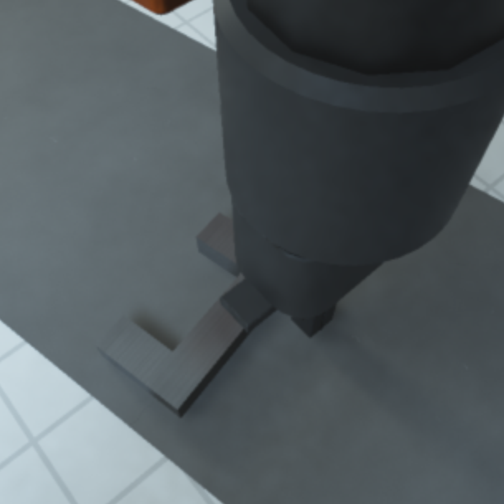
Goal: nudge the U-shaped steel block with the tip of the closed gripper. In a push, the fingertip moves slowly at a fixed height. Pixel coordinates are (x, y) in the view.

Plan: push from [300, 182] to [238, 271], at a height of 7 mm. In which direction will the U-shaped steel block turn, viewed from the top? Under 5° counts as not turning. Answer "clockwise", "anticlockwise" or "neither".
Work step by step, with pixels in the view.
In the view, it goes mostly down.
The center of mass is at [210, 314].
The push's line passes through the center of mass.
Pushing down, through the center of mass, slides it with almost no turn.
Answer: neither
